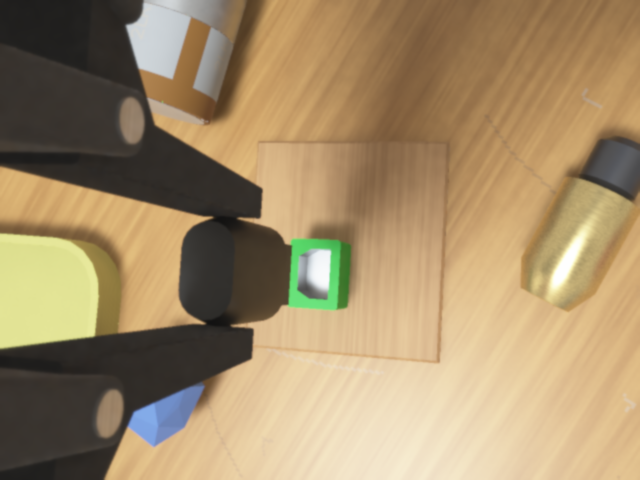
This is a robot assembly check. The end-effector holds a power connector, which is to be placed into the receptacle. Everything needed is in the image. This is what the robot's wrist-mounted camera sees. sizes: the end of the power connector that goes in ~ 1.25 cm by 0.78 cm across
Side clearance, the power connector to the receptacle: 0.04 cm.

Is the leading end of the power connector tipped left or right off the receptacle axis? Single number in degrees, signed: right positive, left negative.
0
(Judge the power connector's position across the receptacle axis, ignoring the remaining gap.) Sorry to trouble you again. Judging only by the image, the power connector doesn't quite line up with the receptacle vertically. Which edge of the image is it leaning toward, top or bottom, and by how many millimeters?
Bottom, 1 mm
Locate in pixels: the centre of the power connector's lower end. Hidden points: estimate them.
[273, 274]
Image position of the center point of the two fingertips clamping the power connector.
[226, 271]
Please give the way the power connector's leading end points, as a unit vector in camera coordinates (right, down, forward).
[0.25, 0.07, 0.97]
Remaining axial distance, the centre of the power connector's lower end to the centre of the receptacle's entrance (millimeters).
Hard to tell when looking along the axis: probably 23 to 42 mm. A look from the side would help.
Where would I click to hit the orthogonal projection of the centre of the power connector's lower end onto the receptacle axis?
[269, 270]
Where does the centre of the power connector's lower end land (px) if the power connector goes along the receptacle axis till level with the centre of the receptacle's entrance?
[316, 276]
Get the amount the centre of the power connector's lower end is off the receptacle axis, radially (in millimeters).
1
